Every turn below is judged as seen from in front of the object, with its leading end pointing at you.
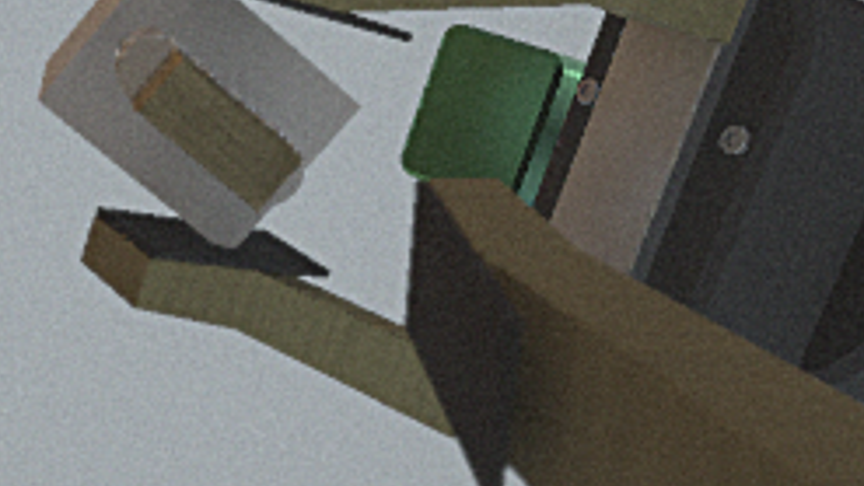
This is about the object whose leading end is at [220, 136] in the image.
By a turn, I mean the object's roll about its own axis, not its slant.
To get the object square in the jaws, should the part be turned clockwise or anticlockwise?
anticlockwise
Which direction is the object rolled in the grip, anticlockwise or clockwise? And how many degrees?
clockwise, 24°
